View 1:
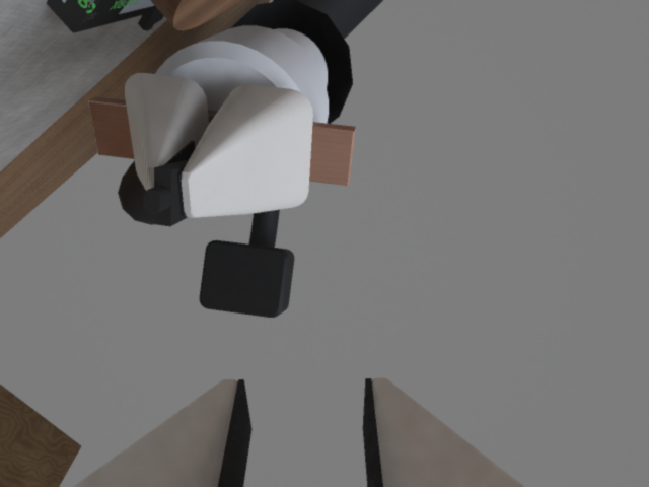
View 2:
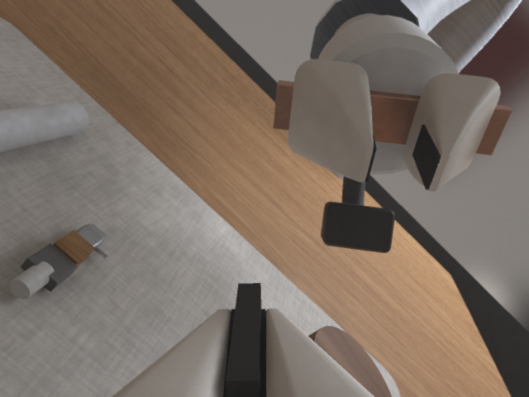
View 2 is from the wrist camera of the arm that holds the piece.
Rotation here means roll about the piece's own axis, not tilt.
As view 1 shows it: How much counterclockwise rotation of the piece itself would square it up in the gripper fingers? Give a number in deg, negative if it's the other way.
0
